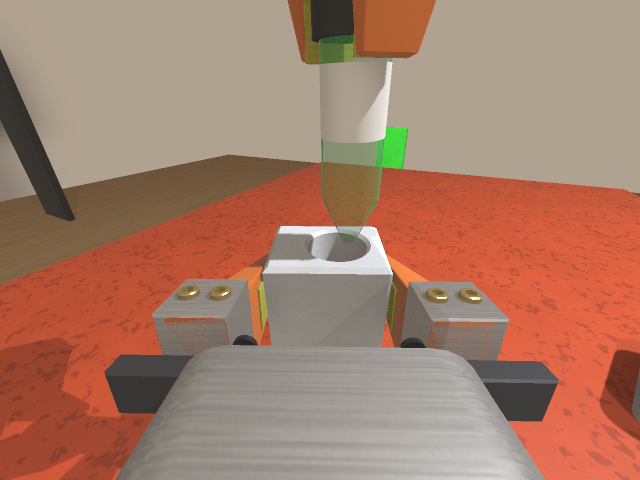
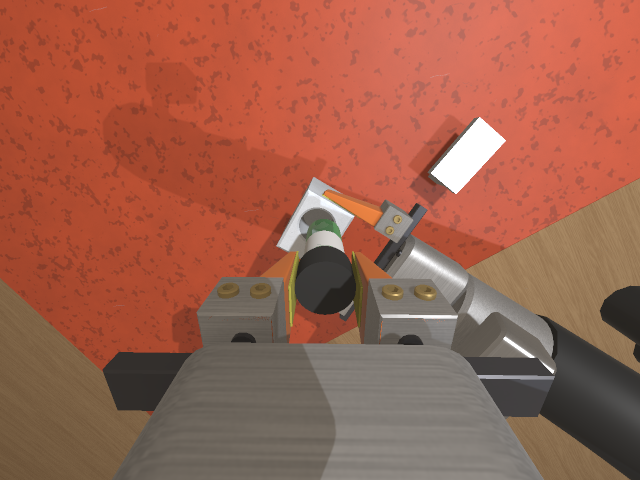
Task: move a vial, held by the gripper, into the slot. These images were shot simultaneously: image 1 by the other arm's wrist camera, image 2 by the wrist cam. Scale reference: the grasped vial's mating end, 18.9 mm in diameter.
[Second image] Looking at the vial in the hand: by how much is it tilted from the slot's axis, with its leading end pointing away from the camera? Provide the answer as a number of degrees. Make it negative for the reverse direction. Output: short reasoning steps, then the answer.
Leading end at (323, 225)
50 mm back along its center line: (324, 260)
If it were straight, that would be at (321, 256)
The difference has a component of 3.6 px away from the camera
At about 2.05 px/mm, that's 3.6 / 2.05 = 1.8 mm
Its rear end leans asin(1.8 / 50) = 2° that way, so its leading end points toward the camera
Answer: -2
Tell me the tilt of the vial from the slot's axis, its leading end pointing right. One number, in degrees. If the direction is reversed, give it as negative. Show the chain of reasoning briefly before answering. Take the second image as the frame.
Leading end at (323, 225)
50 mm back along its center line: (324, 260)
If it were straight, that would be at (321, 256)
The difference has a component of 3.1 px right
At about 2.23 px/mm, that's 3.1 / 2.23 = 1.4 mm
Its rear end leans asin(1.4 / 50) = 2° that way, so its leading end points left
Answer: -2
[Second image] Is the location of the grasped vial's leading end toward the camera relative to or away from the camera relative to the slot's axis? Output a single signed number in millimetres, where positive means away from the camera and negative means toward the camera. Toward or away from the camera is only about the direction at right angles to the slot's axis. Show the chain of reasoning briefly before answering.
The second image: leading end at (323, 225), slot at (316, 227)
The first image: leading end at (348, 240), slot at (337, 243)
Let g be the gap along the axis, d the offset away from the second image's camera, and s the offset to the right in the second image
s ≈ 4.0 mm
In the second image it looks -1.6 mm out along the axis: 0.29 g + 0.96 d - 0.04 s = -1.6
In the first image it looks 1.4 mm out along the axis: 0.87 g - 0.24 d - 0.44 s = 1.4
Solving: g = 3.0 mm, d = -2.4 mm
Answer: -2.4
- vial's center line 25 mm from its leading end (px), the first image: (351, 173)
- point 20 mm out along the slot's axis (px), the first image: (339, 193)
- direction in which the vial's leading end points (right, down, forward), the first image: [0.02, 0.85, 0.52]
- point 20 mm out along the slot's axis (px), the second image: (315, 237)
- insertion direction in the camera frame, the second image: [0.03, -0.33, 0.94]
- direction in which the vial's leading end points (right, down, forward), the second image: [0.00, -0.37, 0.93]
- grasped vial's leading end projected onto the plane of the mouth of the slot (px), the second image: (323, 223)
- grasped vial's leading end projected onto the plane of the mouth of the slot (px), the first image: (348, 247)
